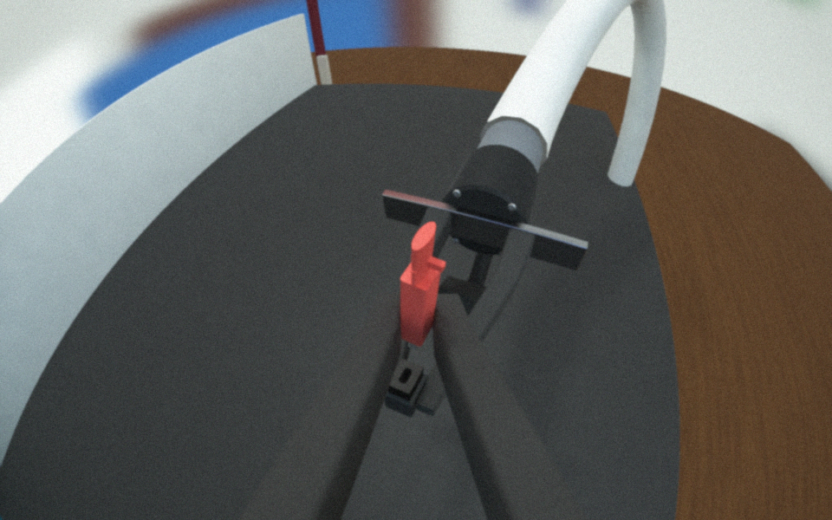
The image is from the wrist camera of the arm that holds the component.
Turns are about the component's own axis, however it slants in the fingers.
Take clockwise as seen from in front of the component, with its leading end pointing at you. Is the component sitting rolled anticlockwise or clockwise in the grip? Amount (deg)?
anticlockwise, 26°
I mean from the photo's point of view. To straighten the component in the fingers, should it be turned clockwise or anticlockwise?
anticlockwise
